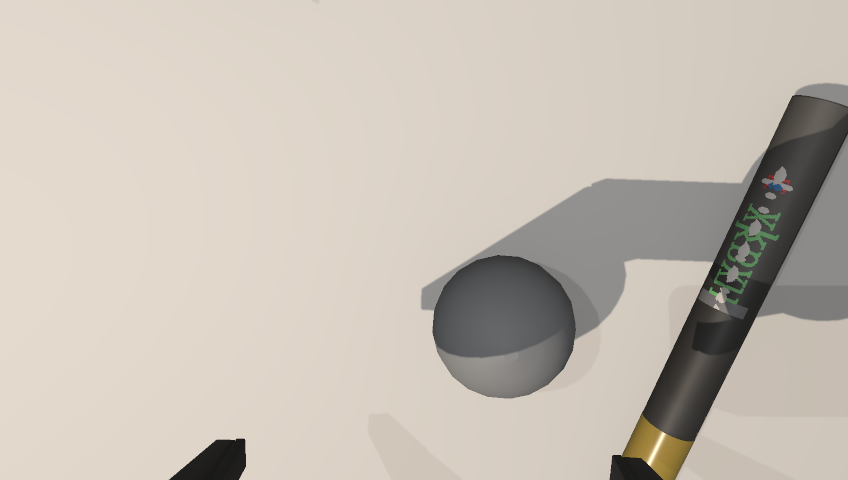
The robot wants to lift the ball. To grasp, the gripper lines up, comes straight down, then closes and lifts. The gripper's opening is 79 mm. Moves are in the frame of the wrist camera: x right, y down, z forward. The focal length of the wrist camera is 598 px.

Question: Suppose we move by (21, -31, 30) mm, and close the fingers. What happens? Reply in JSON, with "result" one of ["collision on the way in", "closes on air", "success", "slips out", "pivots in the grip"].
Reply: {"result": "success"}

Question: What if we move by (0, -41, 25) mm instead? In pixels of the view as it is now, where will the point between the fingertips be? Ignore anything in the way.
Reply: (426, 265)

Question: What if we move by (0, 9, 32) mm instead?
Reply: (426, 449)

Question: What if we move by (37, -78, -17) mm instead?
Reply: (624, 78)
